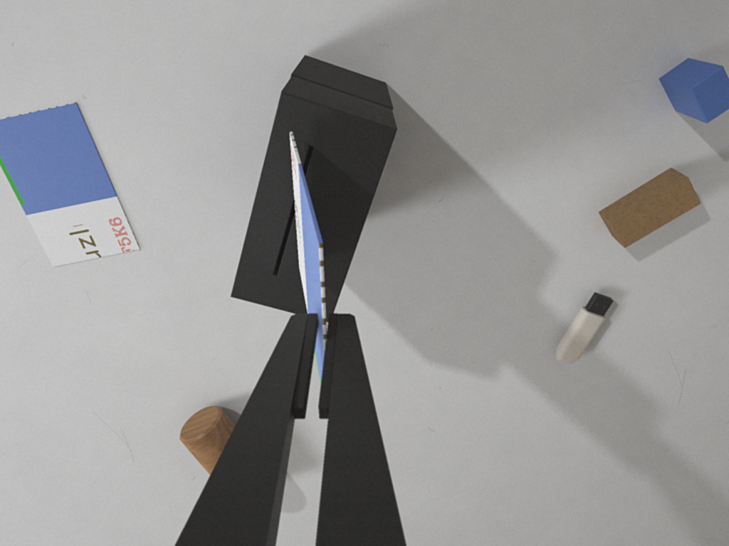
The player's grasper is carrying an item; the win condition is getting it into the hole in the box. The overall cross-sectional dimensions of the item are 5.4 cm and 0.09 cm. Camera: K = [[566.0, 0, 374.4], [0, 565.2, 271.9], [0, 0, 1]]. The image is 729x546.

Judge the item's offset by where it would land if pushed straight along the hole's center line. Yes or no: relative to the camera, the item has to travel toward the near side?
No

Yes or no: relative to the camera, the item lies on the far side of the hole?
No

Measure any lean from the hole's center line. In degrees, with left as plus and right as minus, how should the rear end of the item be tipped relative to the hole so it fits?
+10°

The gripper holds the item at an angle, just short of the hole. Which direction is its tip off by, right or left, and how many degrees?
Left, 10 degrees

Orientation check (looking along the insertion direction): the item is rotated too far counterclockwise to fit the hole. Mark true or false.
True

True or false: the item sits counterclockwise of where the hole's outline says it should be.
True.
